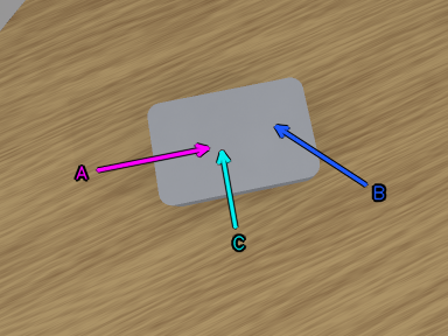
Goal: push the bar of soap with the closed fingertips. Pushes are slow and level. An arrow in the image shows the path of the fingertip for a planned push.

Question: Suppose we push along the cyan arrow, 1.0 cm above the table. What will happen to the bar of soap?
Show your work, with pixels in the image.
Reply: The push goes from (235, 226) to (221, 152).
In the image, it goes mostly up.
The center of mass is at (234, 143).
The push's line passes left of the center of mass.
Pushing up, left of the center of mass, turns it clockwise.
Answer: It slides, and turns clockwise by about 15° (seen from above).
